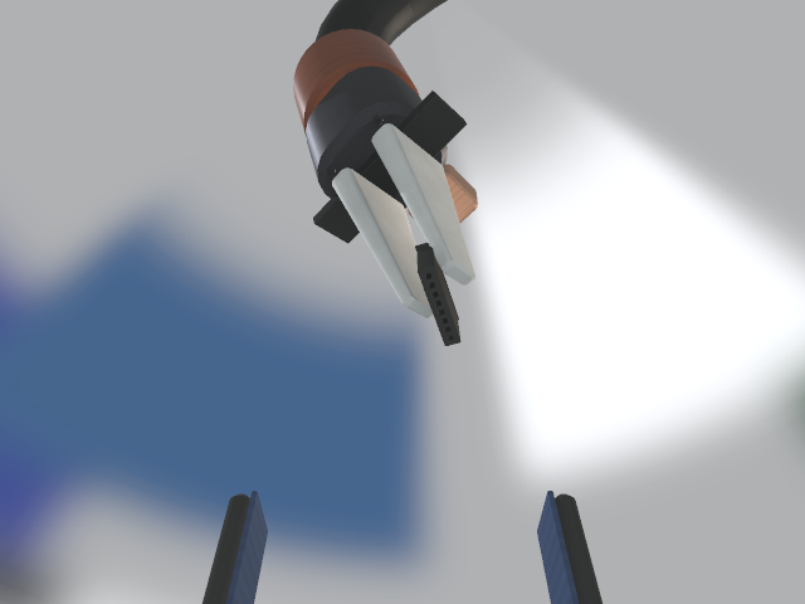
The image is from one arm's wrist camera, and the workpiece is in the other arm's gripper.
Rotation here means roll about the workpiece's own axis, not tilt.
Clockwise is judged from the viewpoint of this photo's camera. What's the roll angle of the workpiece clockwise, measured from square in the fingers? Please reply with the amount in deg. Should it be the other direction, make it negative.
+28
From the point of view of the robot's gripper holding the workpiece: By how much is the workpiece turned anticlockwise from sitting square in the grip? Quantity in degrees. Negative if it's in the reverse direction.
+28
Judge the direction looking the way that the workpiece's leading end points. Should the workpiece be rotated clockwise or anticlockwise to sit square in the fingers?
Clockwise
